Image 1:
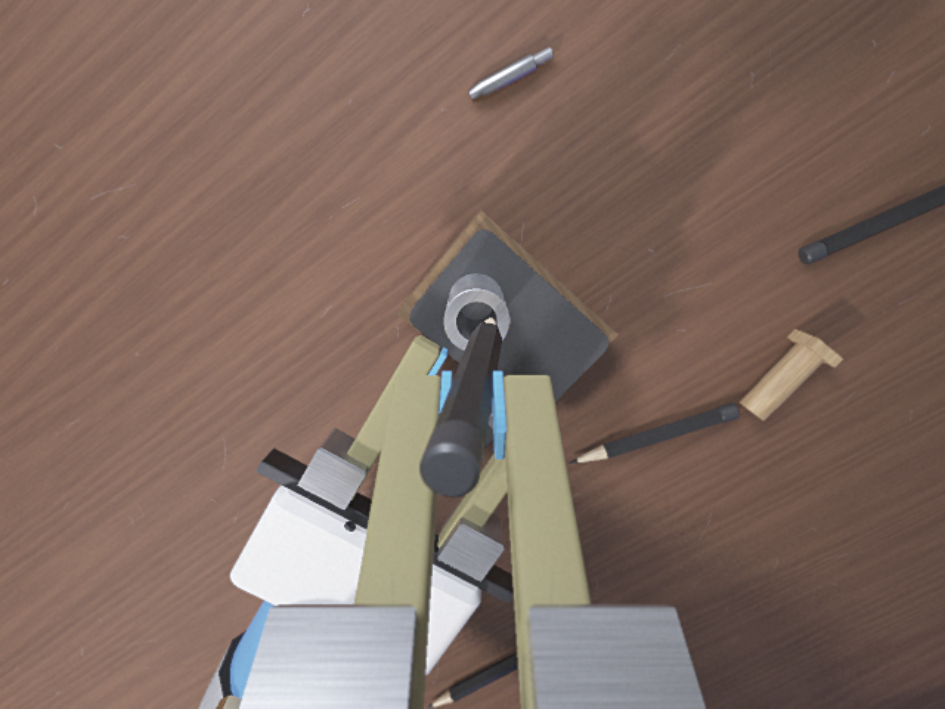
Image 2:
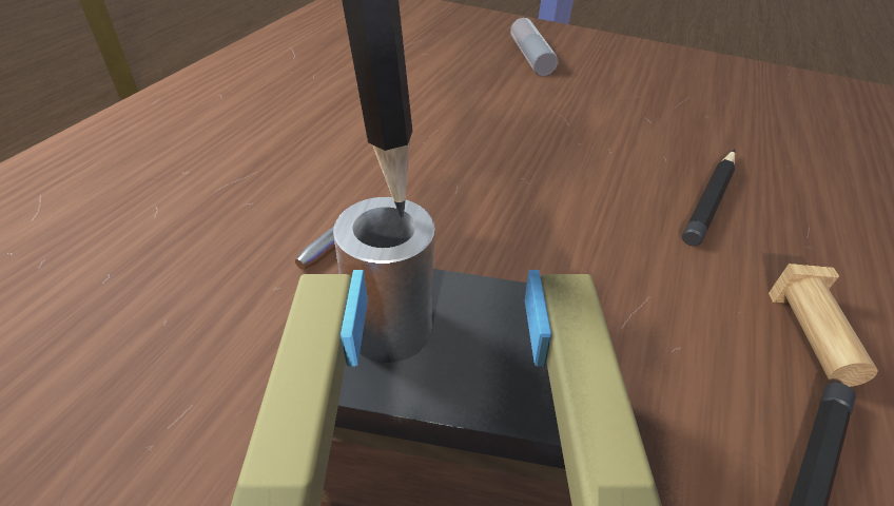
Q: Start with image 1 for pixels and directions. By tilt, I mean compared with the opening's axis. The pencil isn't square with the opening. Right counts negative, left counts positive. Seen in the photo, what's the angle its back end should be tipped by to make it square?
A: -6°

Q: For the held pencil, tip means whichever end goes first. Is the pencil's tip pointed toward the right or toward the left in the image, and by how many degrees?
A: Toward the right, 6°

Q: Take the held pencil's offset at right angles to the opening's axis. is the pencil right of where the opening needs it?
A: yes

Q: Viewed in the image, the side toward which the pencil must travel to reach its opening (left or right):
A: Left

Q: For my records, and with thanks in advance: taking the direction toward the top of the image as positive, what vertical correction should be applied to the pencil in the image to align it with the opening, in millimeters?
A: -1.5 mm

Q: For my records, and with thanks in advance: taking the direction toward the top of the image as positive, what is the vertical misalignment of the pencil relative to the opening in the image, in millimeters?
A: +1.5 mm

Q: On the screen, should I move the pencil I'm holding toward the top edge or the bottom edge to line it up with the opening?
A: bottom
